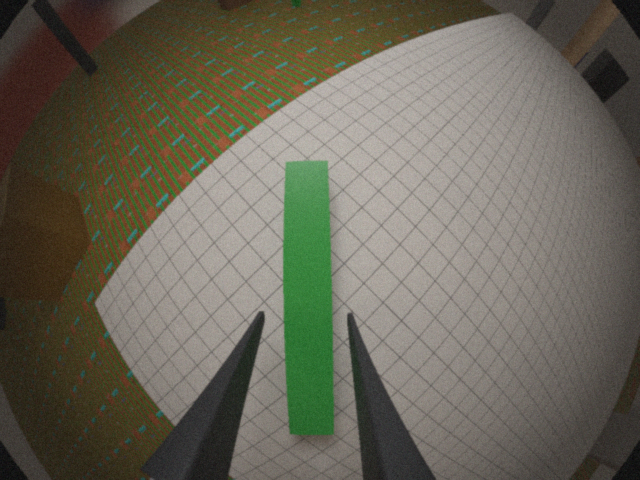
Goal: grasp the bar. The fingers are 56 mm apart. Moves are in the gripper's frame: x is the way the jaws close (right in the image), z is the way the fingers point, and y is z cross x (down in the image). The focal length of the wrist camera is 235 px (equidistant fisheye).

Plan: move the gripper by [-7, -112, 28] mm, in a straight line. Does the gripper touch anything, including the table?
No

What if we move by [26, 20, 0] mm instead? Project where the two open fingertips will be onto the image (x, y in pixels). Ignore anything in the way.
[303, 337] and [380, 336]

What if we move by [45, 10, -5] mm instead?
[329, 333] and [408, 329]

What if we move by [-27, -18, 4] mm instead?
[225, 287] and [306, 290]
